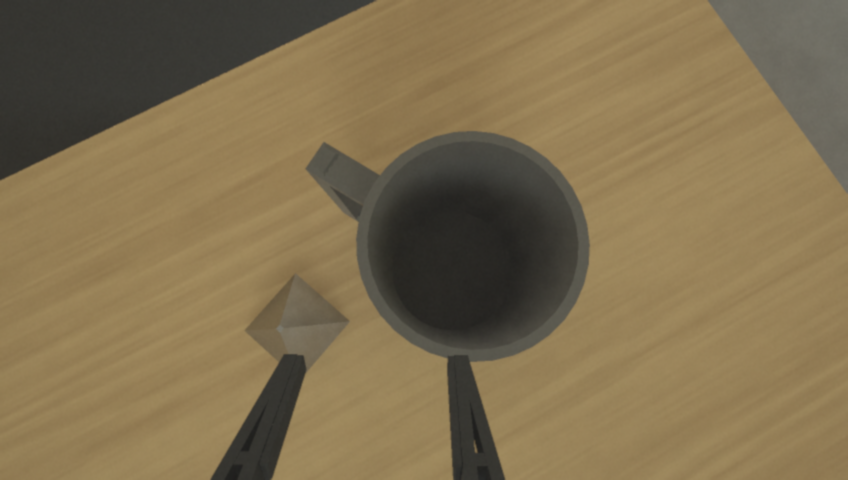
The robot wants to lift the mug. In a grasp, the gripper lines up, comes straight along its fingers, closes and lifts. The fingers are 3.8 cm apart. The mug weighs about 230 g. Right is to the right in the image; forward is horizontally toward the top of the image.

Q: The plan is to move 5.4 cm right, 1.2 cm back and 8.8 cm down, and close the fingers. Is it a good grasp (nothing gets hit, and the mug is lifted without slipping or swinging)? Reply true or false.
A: false

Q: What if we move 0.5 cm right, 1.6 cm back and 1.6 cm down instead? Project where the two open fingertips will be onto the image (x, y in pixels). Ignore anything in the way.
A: (334, 408) and (461, 408)

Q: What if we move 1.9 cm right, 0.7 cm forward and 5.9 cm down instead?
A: (393, 325) and (485, 325)
